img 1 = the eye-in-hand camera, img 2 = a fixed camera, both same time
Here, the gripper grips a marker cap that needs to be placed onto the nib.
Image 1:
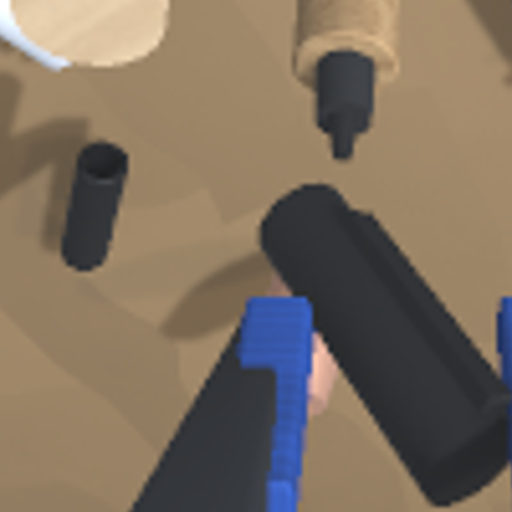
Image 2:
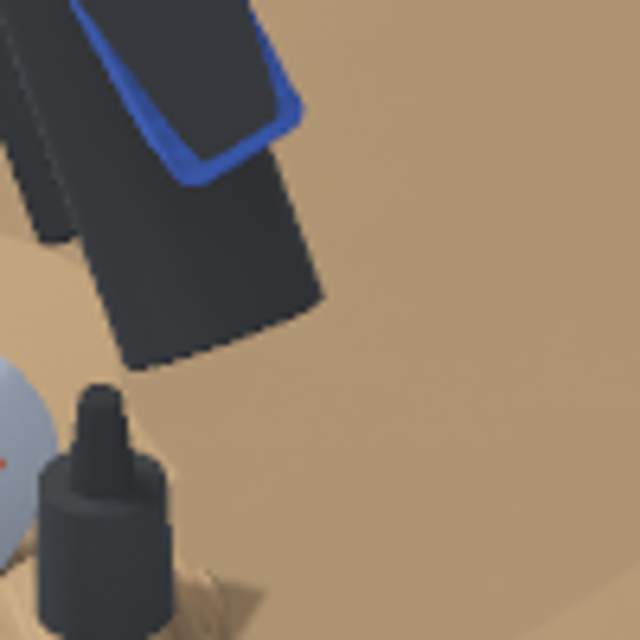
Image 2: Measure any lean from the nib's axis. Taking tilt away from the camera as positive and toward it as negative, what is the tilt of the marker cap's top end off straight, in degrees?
+26.8°
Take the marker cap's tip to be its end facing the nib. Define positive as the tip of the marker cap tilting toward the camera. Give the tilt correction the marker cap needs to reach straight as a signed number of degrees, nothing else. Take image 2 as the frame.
-26.8
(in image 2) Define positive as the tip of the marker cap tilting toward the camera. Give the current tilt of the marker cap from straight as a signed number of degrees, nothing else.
26.8
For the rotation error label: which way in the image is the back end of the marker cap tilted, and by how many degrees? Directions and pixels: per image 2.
Left, 18.8°
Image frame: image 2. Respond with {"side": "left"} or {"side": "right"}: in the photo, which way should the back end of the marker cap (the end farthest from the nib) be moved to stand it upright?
{"side": "right"}
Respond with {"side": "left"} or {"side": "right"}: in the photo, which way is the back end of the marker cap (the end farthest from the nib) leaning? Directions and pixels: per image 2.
{"side": "left"}
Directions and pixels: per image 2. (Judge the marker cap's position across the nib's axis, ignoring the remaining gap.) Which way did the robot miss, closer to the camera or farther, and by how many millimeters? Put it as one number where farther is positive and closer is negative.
-3.3 mm
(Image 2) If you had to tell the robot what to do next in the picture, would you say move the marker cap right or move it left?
I'd say move it left.
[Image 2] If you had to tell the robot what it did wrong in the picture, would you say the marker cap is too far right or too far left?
I'd say it's too far right.
